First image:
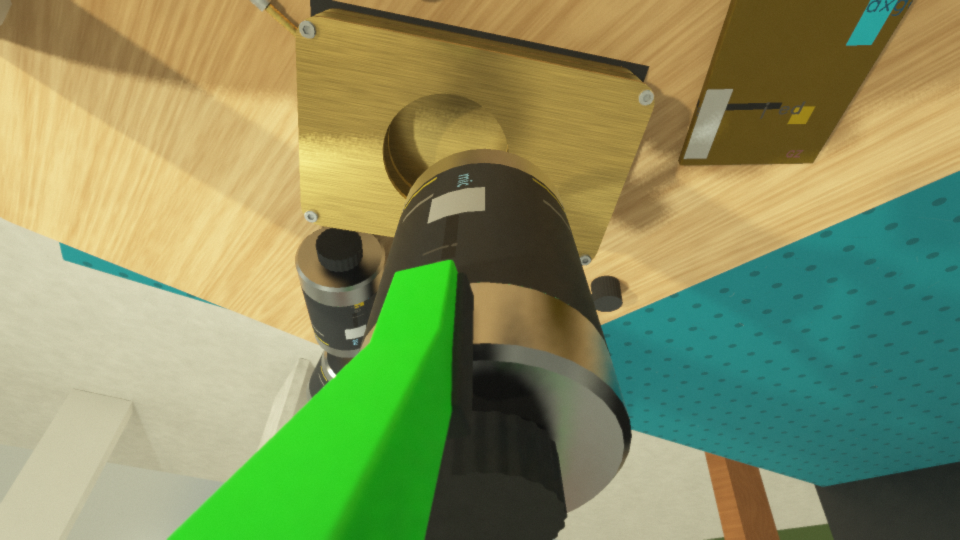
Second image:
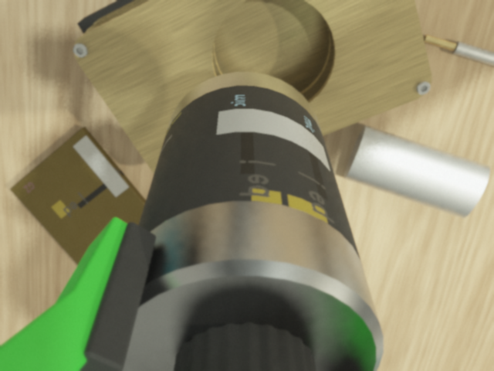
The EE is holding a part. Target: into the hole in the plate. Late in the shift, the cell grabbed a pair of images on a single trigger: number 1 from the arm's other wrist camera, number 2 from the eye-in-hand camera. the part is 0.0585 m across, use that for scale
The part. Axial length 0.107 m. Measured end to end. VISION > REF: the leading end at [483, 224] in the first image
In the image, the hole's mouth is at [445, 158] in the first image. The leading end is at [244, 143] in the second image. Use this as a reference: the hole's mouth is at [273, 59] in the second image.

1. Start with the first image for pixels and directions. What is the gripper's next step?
Shift the part 17.5 mm to the left and 2.1 mm further from the camera. Then guide it straight in.
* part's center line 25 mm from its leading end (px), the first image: [483, 262]
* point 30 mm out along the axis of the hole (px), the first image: [441, 185]
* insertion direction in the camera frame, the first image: [0.00, -0.57, 0.82]
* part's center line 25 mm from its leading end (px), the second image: [244, 179]
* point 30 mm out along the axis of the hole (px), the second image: [276, 82]
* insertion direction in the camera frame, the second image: [0.00, -0.57, 0.82]
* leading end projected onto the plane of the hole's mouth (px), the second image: [244, 79]
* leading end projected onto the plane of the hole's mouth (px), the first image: [482, 157]
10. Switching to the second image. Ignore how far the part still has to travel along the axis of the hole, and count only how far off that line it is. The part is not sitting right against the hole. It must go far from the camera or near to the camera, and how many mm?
Near to the camera, by 9.5 mm.
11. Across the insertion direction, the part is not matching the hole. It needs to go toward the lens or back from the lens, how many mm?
Toward the lens, 9.5 mm.
